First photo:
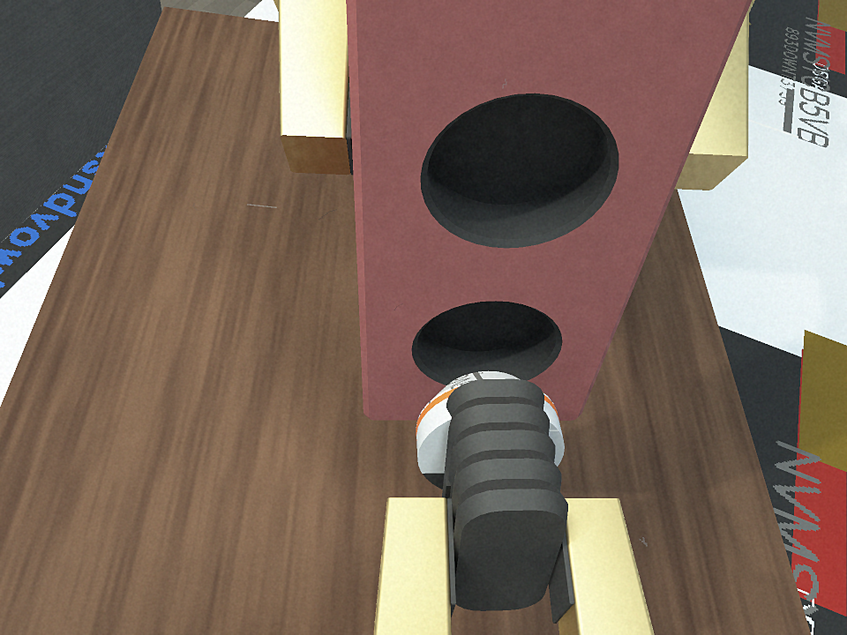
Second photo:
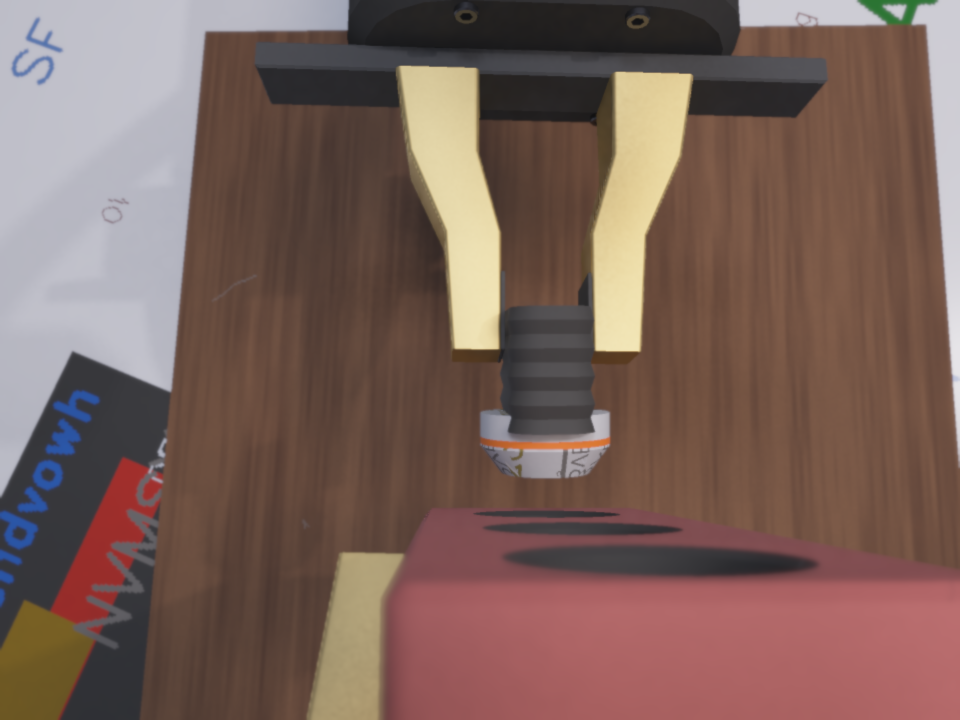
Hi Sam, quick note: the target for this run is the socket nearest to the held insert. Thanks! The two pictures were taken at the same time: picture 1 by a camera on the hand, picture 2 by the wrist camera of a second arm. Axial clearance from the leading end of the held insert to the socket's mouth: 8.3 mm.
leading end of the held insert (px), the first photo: (483, 403)
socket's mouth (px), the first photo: (486, 349)
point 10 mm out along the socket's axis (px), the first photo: (491, 393)
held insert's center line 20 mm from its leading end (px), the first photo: (496, 493)
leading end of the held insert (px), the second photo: (544, 471)
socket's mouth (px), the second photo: (546, 513)
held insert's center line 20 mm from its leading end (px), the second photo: (544, 374)
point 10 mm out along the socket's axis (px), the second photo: (545, 462)
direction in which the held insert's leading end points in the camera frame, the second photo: [0.01, 1.00, 0.01]
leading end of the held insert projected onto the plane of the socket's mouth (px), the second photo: (545, 512)
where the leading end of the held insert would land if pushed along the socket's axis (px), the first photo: (480, 367)
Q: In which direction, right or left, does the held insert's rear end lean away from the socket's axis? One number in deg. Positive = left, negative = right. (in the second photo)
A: -0.1
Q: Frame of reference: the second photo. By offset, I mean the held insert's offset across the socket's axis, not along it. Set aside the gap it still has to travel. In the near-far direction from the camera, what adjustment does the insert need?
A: Move it nearer the camera.
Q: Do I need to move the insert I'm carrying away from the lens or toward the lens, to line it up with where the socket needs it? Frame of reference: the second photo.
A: I need to move it toward the lens.
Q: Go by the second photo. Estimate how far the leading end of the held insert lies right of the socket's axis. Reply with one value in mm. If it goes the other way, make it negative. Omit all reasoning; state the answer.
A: -0.2
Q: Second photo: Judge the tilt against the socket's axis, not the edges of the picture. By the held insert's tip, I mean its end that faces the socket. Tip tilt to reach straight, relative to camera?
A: 8.3° toward the camera.
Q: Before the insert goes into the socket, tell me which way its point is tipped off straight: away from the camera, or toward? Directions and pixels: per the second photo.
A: Away
